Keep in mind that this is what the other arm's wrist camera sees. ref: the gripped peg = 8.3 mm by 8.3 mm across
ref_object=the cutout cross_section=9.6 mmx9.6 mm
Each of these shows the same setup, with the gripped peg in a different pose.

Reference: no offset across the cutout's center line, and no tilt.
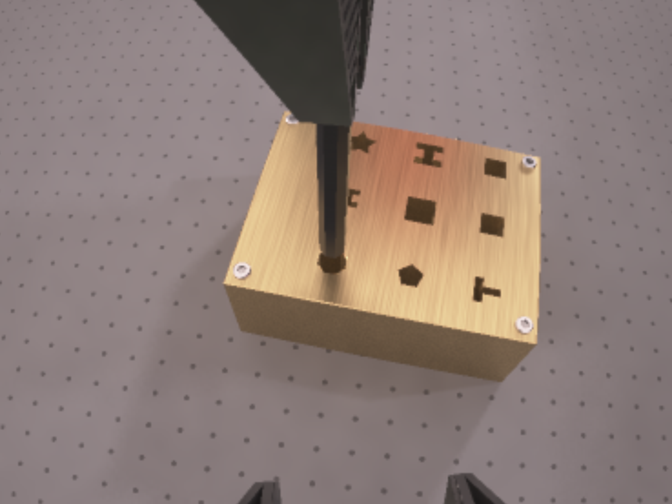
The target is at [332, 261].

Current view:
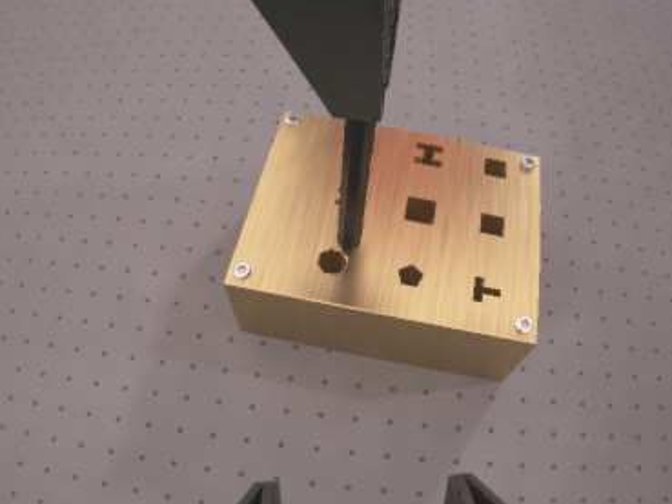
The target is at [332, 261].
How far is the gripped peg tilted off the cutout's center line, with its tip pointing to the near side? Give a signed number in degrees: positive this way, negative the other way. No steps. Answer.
2
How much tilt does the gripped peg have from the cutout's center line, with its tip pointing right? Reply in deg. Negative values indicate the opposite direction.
-1
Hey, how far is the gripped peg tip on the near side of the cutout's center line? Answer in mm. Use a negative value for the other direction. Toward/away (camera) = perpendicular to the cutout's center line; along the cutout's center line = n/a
-9
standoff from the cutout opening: 0 mm

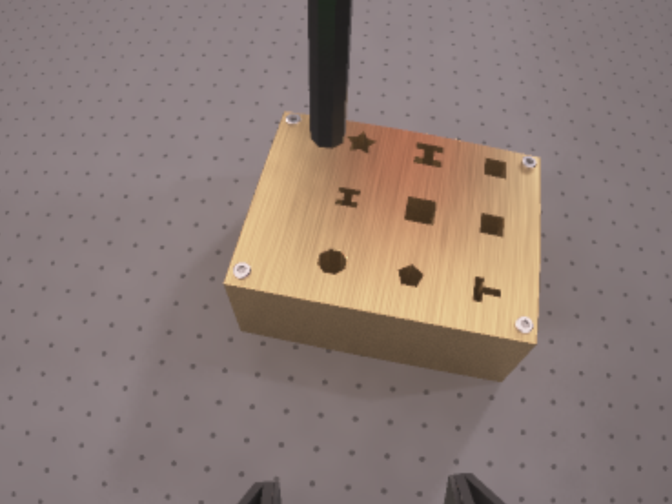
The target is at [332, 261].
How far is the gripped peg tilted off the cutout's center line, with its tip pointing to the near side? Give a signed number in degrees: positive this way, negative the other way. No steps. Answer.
0
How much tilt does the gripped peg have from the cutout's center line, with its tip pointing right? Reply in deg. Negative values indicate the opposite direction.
-1
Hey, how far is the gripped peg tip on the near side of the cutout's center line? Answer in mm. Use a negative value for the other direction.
1
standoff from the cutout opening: 65 mm

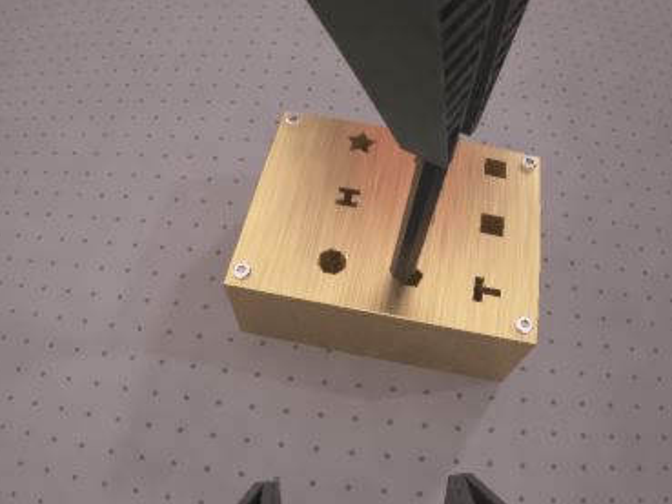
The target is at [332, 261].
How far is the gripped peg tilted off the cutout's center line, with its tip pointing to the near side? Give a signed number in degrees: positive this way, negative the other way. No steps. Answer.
0
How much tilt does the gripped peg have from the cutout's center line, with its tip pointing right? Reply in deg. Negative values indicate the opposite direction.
-2
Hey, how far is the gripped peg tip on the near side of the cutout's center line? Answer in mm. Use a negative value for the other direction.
1
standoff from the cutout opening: 1 mm

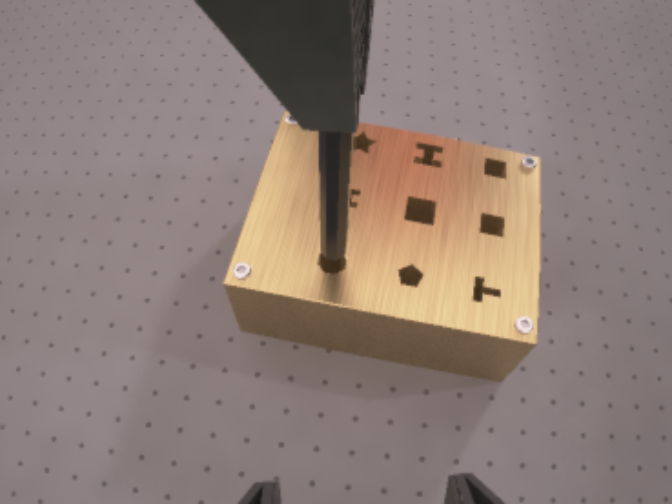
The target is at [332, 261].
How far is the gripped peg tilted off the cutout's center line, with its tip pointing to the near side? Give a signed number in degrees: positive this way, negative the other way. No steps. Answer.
-1
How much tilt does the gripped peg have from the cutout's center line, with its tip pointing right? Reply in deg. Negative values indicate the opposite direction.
0
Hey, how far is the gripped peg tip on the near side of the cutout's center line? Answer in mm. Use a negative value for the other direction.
0
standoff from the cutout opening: 8 mm
